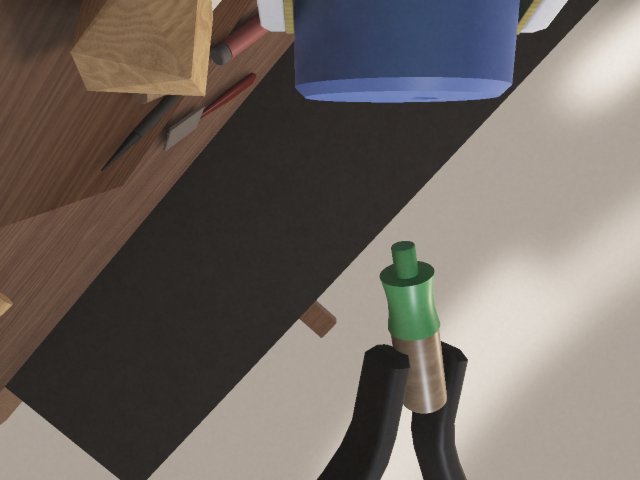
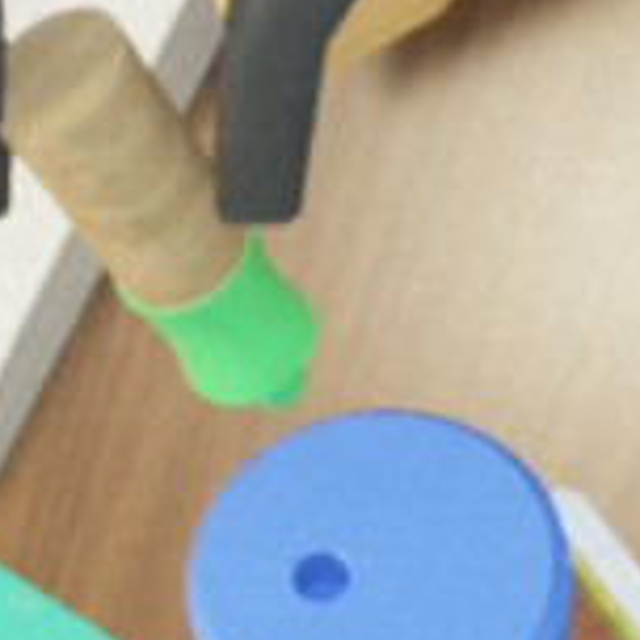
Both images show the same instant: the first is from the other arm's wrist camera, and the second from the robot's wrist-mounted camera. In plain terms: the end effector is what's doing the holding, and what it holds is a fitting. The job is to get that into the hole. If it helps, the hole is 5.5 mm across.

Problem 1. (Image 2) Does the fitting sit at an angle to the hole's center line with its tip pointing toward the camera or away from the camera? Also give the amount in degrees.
toward, 3°

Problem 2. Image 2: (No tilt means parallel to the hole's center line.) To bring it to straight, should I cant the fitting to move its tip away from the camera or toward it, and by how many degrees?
Tip away from the camera, 3°

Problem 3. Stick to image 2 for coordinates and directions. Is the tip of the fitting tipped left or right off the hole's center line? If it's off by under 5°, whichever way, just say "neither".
right

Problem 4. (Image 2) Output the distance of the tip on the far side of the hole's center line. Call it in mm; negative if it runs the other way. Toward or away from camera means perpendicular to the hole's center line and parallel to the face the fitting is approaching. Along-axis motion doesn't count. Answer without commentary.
3.3

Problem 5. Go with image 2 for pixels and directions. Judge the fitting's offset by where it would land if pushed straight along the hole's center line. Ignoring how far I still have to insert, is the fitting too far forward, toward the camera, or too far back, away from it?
It's too far back.

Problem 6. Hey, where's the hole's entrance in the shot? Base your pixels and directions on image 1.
(422, 98)

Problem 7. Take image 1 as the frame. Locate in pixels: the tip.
(402, 245)

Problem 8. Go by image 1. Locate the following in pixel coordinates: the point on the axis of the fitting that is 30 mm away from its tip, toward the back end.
(419, 363)

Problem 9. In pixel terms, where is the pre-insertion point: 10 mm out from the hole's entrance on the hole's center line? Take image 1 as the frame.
(419, 153)

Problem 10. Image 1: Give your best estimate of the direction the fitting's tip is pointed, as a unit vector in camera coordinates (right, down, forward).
[-0.19, -0.91, -0.38]

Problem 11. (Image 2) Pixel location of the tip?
(279, 383)

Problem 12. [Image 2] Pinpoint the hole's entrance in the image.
(321, 575)

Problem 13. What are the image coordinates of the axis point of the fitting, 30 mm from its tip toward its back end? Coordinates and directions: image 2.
(119, 161)

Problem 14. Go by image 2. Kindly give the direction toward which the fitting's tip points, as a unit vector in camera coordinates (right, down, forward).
[0.42, 0.43, 0.80]

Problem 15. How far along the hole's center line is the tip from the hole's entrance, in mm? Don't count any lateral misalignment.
28.8 mm

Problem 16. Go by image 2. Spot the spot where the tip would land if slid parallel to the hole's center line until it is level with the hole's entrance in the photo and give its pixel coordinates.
(319, 545)

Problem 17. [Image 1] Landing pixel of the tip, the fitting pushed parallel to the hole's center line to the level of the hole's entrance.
(409, 99)

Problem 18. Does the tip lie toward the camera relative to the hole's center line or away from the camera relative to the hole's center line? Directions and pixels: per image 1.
away

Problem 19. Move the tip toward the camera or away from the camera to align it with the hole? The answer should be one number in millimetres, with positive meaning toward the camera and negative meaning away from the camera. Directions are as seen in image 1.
2.3
